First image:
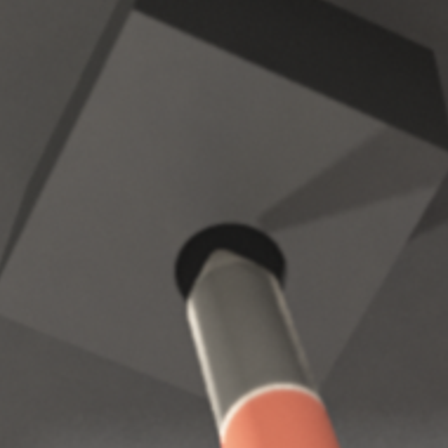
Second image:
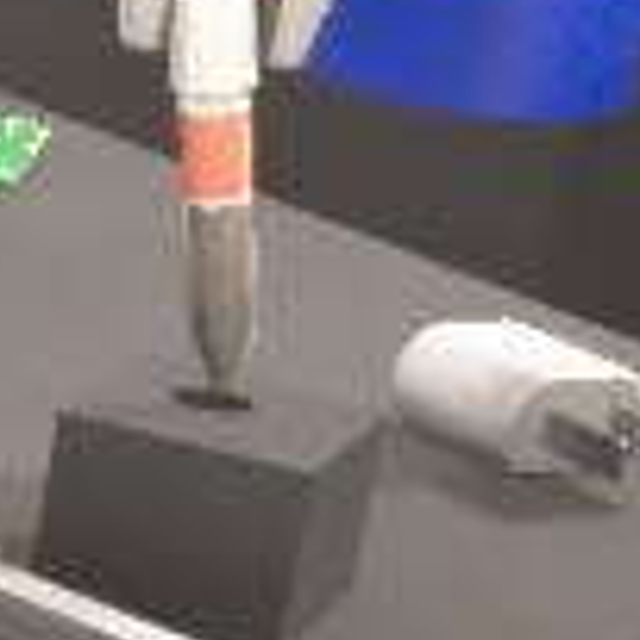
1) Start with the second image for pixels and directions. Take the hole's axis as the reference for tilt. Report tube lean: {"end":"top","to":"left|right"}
{"end":"top","to":"left"}

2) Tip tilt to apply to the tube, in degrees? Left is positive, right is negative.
+12°

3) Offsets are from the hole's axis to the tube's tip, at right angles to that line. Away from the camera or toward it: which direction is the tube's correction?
Away from the camera.

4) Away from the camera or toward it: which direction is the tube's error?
Toward the camera.

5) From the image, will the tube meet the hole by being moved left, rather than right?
Yes

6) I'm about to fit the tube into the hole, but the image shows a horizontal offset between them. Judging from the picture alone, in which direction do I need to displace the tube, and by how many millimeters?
Left, 1.4 mm.
